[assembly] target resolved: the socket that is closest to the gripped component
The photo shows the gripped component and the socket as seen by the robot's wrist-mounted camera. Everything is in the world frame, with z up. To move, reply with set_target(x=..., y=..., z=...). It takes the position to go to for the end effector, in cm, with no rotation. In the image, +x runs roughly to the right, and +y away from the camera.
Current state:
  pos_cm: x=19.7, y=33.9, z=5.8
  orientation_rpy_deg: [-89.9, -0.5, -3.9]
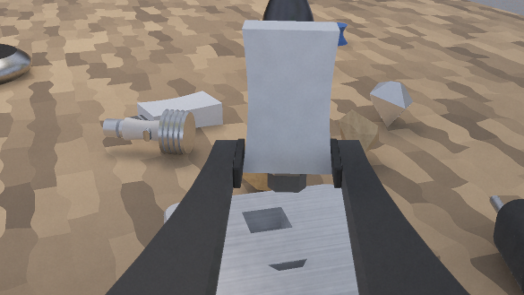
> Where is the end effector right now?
x=19.7, y=33.9, z=5.8

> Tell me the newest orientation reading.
[-89.9, -0.5, -3.9]

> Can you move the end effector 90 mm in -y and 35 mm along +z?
set_target(x=19.7, y=24.9, z=9.3)
